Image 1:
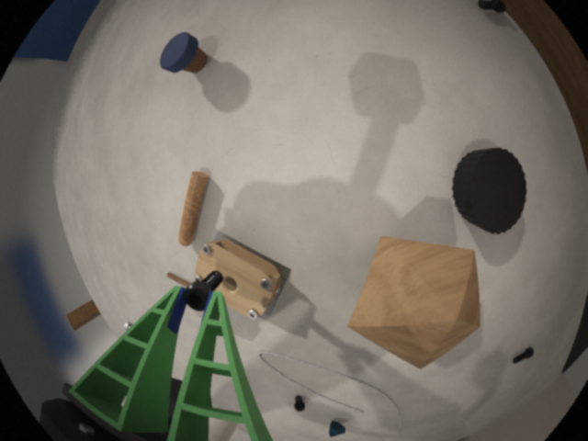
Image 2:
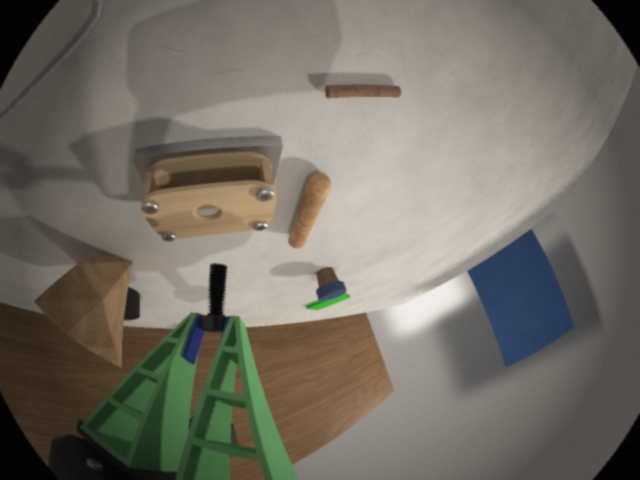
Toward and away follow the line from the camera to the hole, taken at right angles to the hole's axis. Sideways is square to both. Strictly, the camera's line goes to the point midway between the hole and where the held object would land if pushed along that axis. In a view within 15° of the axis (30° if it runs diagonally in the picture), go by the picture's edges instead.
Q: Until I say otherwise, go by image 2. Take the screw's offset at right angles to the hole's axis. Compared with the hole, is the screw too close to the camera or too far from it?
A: Too far

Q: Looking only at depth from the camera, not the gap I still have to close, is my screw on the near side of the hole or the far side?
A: It's on the far side.

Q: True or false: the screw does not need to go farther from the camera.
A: True

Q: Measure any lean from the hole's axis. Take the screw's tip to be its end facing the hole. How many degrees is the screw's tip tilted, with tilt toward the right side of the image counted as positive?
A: 11°

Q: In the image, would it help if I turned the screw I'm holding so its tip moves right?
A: No

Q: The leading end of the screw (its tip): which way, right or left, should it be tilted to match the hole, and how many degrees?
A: Left, 11°

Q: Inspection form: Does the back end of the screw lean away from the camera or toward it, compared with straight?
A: The back end leans 7° away from the camera.

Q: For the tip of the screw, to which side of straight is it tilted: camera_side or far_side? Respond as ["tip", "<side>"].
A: ["tip", "camera_side"]

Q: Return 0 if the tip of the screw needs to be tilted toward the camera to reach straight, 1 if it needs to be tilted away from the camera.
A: 1

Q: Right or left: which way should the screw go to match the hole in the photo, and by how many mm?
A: Left, 3 mm

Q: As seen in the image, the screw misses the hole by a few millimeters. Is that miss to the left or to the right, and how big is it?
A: To the right, 3 mm
